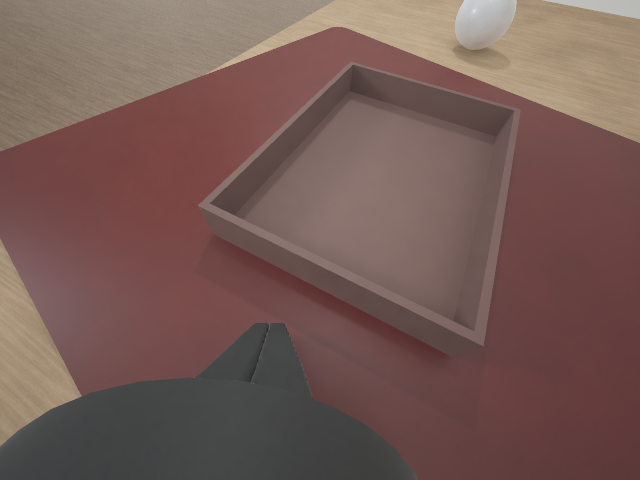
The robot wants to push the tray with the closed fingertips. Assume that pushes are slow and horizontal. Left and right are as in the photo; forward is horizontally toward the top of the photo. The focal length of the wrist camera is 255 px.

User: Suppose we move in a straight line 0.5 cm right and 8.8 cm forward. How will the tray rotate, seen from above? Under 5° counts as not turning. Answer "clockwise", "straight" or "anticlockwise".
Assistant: clockwise
